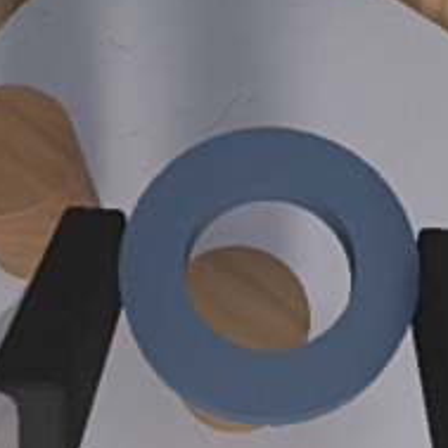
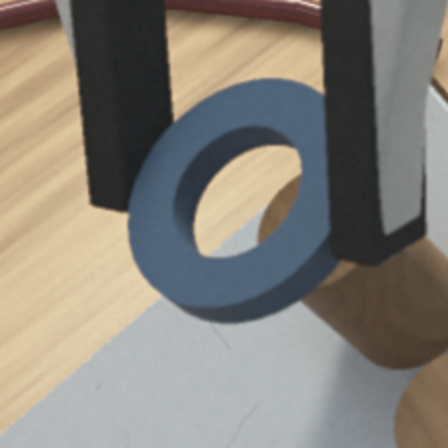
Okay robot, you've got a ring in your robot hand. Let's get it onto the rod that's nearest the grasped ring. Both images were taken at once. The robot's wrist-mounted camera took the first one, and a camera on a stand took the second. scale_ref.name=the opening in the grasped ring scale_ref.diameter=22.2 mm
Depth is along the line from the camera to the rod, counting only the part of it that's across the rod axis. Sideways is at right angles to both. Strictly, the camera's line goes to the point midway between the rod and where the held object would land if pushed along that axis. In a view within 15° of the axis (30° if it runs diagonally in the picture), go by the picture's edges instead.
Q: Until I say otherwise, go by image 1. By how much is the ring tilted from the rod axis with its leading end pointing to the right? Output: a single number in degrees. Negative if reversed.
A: -1
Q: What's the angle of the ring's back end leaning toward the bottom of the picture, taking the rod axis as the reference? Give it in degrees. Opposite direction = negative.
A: 0
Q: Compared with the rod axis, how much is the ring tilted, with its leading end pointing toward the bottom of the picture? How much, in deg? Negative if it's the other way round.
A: 0
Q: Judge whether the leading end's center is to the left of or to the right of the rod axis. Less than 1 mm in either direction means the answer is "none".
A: Right
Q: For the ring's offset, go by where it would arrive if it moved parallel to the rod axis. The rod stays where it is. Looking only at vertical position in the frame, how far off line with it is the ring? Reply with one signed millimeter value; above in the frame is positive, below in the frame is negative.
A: +2.7 mm
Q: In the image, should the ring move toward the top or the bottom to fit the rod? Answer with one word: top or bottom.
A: bottom
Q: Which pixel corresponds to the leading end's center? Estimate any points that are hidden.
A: (268, 278)
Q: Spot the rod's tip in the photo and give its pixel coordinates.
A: (235, 317)
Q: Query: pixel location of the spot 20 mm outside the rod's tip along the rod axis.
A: (233, 277)
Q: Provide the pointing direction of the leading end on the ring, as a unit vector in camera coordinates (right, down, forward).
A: [-0.05, 0.41, 0.91]
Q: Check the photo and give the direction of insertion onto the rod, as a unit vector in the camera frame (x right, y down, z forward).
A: [-0.03, 0.41, 0.91]
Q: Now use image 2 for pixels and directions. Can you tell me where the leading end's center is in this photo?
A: (257, 210)
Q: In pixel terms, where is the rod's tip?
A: (317, 226)
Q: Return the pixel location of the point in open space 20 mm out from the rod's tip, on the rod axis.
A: (258, 170)
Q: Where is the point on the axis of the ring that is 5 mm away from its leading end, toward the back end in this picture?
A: (241, 196)
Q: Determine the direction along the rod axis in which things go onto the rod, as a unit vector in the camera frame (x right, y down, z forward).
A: [0.58, 0.33, 0.75]
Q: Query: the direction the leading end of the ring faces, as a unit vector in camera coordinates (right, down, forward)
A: [0.59, 0.34, 0.74]
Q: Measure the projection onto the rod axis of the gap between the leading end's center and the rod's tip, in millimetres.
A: 10.5
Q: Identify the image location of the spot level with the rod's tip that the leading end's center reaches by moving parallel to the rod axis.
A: (288, 237)
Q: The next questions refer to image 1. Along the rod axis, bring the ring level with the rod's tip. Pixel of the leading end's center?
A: (267, 299)
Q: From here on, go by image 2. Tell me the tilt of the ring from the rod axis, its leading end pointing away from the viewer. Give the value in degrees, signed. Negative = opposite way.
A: -1
